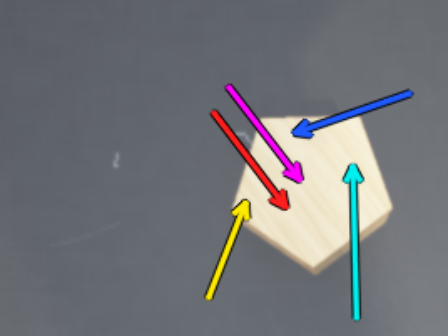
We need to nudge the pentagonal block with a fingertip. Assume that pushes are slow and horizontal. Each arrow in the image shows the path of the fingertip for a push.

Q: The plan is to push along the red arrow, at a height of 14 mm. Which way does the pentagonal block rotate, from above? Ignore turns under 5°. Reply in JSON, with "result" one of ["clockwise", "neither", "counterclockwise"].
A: {"result": "counterclockwise"}
